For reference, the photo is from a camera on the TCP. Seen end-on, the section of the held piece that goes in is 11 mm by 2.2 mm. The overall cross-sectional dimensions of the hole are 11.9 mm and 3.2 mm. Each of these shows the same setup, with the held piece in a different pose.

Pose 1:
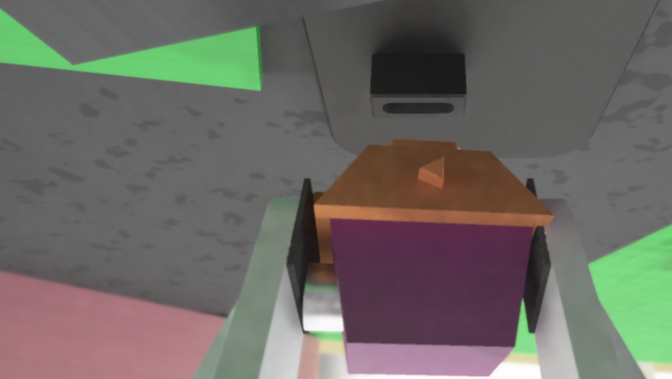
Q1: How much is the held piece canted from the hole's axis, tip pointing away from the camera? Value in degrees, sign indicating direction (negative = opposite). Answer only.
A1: 4
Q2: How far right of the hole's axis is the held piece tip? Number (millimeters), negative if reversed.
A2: 0.8
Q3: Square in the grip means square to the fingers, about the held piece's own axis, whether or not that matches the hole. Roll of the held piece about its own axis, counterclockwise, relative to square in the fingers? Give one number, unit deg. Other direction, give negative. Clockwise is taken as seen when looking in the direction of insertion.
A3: -5
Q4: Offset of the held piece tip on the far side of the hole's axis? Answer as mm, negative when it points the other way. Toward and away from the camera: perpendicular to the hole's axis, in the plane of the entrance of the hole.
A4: -2.4
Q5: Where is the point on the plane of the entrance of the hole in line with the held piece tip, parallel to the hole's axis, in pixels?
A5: (423, 99)
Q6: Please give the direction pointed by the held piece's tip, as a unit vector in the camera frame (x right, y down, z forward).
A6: [0.00, -0.85, 0.52]
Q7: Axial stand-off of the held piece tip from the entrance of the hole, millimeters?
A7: 8.3 mm

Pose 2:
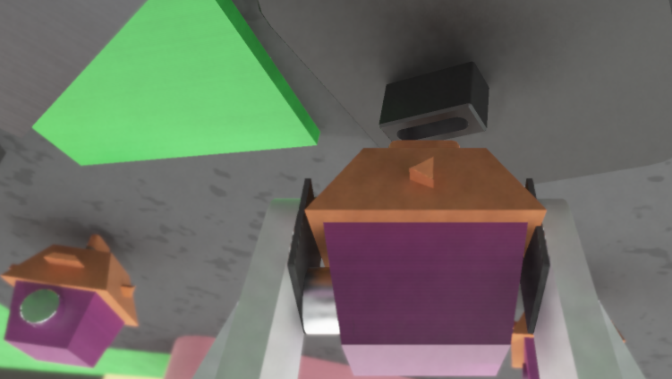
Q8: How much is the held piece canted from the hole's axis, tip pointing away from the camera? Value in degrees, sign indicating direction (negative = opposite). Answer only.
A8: -1
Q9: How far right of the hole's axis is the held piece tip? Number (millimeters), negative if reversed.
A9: -0.9
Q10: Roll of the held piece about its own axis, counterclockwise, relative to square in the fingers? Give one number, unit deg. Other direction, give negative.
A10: 0
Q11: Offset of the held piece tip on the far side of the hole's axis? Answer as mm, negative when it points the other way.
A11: 2.0
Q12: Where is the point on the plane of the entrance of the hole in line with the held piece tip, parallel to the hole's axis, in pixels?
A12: (425, 136)
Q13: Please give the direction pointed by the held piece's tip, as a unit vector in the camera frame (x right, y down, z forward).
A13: [0.00, -0.85, 0.52]
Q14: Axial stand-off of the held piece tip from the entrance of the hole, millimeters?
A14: 1.5 mm
